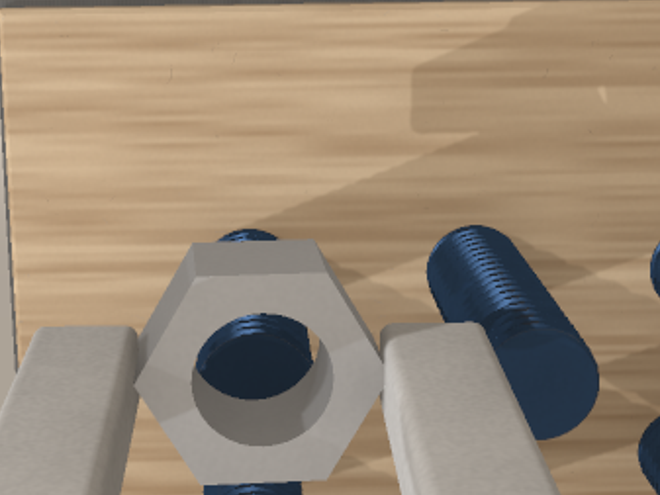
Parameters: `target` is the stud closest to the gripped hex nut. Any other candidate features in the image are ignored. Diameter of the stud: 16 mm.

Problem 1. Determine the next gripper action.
Swing the gripped hex nut's rear end 3° left, pivoting on its leading end. Shift the gripped hex nut 8 mm away from the camera. Then slide it straight on.

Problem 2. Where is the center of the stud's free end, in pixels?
(256, 392)

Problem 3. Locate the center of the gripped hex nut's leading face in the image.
(254, 338)

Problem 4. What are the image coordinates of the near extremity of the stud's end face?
(253, 339)

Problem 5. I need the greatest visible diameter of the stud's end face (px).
113

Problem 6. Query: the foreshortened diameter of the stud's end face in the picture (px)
104

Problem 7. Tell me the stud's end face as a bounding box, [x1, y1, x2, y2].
[200, 339, 312, 444]

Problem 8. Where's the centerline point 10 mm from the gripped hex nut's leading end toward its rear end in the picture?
(260, 369)

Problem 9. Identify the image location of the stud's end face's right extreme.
(312, 388)

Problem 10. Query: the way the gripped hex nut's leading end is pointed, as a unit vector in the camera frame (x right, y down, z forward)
[-0.07, -0.25, 0.97]

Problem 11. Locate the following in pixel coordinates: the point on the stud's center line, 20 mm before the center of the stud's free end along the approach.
(260, 461)

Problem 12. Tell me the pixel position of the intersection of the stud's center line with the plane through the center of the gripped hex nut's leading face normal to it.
(257, 400)

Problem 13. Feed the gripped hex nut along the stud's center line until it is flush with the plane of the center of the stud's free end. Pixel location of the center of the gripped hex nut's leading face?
(253, 331)

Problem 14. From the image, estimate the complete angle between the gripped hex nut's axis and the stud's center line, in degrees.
3
